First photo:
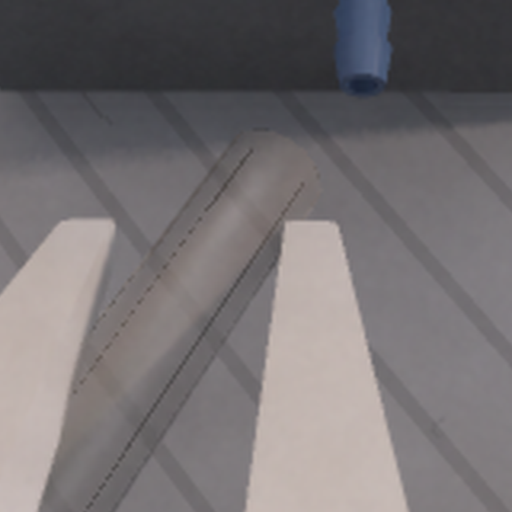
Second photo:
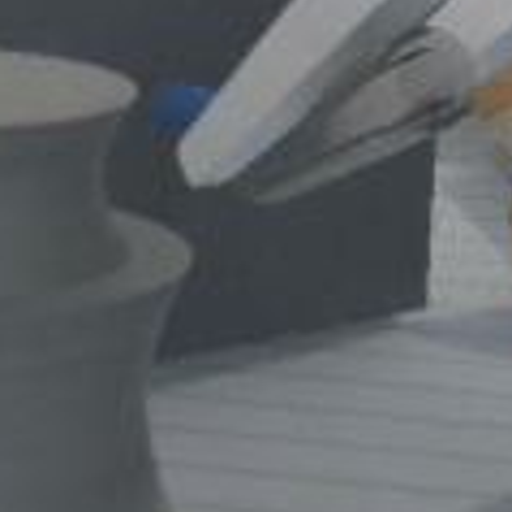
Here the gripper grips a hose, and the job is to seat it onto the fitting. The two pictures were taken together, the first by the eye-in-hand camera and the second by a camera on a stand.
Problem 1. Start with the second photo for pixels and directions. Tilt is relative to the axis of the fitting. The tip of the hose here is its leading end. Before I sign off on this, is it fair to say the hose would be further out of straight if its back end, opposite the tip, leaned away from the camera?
No
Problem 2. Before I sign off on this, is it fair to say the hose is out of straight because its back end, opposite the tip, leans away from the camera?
No
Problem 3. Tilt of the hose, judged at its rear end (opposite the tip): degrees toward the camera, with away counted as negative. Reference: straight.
28.1°
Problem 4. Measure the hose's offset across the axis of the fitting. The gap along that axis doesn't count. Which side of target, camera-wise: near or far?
Near.
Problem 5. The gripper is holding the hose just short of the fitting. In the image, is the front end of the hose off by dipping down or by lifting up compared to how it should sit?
down
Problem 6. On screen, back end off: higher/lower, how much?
Higher, 13.1°
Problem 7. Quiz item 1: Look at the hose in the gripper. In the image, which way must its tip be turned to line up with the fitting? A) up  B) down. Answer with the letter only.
A
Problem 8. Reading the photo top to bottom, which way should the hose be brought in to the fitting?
Toward the top
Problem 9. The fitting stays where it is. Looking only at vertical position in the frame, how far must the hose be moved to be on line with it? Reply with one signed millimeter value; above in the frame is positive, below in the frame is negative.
+2.9 mm
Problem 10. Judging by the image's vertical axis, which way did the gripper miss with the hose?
Down
